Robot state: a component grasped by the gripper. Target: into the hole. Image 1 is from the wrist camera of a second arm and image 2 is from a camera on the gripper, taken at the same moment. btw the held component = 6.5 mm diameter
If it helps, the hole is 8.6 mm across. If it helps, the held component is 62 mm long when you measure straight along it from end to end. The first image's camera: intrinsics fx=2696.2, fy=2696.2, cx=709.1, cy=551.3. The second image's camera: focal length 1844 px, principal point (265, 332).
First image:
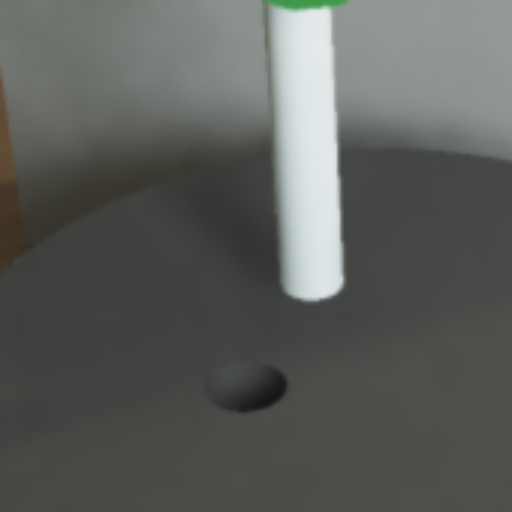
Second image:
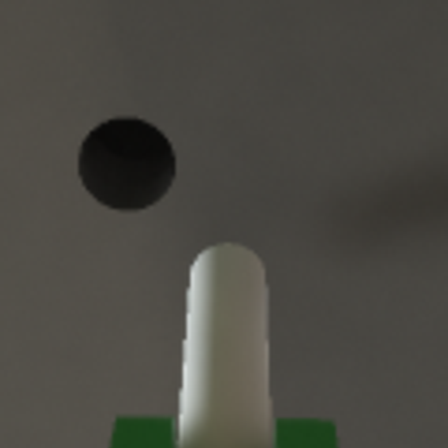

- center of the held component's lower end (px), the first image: (311, 281)
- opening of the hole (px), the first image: (246, 386)
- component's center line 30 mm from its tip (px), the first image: (298, 31)
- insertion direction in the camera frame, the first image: [-0.05, 0.76, 0.65]
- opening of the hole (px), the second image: (126, 164)
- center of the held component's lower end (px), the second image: (228, 279)
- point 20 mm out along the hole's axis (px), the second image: (112, 239)
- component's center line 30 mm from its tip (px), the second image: (225, 427)
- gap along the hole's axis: 6.1 mm
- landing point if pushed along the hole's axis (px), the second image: (228, 255)
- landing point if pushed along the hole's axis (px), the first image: (314, 328)
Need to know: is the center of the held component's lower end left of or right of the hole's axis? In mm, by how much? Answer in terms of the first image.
right, 7.6 mm
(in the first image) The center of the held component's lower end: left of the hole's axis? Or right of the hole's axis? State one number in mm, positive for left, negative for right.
-7.6
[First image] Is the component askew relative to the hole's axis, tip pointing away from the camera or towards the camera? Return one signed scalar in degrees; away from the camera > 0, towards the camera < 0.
0
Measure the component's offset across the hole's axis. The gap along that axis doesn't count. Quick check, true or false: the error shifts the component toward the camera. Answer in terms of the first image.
False
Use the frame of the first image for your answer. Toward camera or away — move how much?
9.6 mm toward the camera.
